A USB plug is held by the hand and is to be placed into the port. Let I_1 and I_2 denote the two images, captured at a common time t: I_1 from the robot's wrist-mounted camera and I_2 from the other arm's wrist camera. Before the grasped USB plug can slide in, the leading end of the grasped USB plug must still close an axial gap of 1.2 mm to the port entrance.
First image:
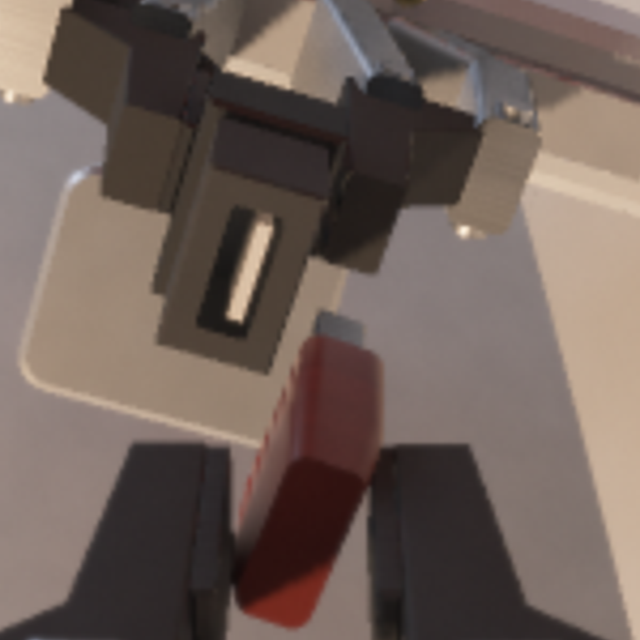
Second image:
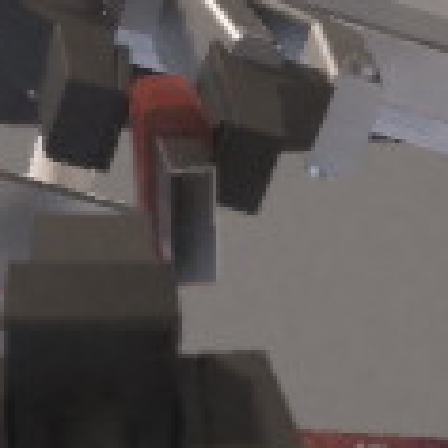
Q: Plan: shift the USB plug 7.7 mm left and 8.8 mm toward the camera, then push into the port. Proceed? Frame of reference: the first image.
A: Not yet. Swing the USB plug's rear end 3 degrees right and 5 degrees away from the camera, pivoting on its leading end. Roll it 2 degrees counterclockwise, as seen from its rear end. Then make that move, and slide it straight in.
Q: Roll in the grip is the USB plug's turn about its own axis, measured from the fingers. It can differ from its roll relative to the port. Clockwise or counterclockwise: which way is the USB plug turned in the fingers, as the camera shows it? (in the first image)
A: clockwise
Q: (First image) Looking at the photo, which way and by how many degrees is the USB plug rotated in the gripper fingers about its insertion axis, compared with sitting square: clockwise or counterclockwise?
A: clockwise, 20°
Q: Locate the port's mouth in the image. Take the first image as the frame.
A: (239, 274)
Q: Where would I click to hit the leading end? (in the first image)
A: (320, 373)
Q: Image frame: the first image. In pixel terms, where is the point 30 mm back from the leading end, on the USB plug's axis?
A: (299, 537)
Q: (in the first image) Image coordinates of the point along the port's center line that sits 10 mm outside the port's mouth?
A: (233, 323)
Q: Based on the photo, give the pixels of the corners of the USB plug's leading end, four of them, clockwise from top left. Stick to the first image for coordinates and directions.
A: (319, 306), (367, 324), (320, 437), (274, 421)
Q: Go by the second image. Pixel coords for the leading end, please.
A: (194, 228)
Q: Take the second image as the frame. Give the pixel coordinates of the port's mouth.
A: (94, 297)
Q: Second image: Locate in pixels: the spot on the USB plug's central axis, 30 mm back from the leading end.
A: (159, 135)
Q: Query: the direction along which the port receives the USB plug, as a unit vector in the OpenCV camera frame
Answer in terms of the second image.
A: [0.02, 0.34, -0.94]
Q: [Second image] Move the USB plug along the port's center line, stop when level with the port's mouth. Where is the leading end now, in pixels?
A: (195, 233)
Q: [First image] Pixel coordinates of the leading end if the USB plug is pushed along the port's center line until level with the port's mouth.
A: (320, 367)
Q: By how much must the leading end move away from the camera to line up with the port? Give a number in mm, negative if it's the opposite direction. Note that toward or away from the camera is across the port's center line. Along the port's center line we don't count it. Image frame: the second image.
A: 6.1
